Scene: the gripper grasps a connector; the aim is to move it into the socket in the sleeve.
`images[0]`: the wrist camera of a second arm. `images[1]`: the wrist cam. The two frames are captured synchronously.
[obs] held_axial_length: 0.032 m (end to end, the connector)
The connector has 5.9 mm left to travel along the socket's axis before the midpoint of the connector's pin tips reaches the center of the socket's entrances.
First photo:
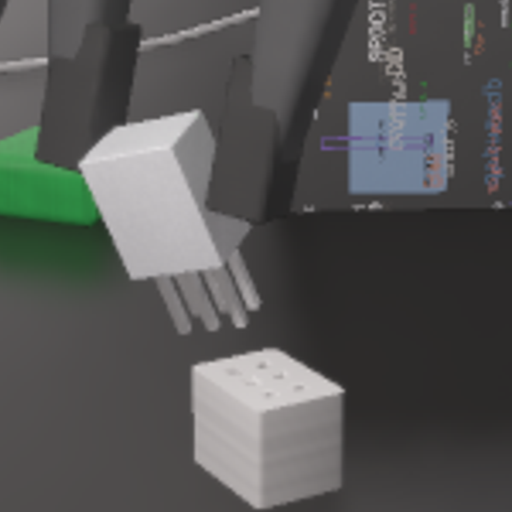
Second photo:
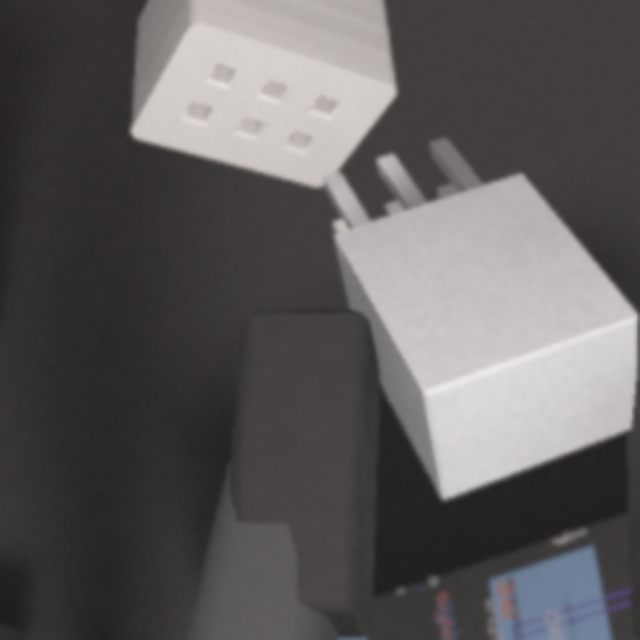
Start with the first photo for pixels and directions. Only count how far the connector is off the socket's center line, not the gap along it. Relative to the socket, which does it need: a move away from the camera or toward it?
toward
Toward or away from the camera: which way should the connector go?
Toward the camera
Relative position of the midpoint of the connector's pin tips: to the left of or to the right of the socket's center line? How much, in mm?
7 mm left
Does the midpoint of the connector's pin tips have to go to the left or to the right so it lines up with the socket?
right
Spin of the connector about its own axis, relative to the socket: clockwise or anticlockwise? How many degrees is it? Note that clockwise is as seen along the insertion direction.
35° anticlockwise
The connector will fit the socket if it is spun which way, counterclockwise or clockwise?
clockwise
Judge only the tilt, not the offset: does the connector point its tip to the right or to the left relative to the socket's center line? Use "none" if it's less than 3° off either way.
right
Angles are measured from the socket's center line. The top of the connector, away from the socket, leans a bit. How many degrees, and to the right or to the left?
21° to the left
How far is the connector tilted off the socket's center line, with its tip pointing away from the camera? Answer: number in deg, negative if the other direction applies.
8
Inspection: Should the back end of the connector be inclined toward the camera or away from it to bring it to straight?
The back end should be inclined 8° away from the camera.
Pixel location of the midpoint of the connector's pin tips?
[220, 318]
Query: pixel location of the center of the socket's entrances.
[266, 378]
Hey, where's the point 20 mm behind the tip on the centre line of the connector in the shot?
[171, 207]
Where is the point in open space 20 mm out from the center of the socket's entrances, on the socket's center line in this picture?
[265, 250]
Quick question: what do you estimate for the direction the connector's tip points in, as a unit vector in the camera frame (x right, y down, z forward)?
[0.38, 0.85, 0.35]
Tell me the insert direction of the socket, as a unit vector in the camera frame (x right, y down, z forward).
[0.03, 0.96, 0.27]
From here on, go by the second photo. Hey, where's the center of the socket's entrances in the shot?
[262, 110]
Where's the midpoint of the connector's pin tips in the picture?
[390, 186]
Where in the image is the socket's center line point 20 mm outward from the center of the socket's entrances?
[271, 288]
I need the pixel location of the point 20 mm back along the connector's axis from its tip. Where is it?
[474, 312]
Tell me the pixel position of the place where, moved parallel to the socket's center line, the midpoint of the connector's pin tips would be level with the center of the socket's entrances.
[384, 140]
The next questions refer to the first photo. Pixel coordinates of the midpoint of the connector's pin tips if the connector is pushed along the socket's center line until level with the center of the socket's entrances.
[220, 354]
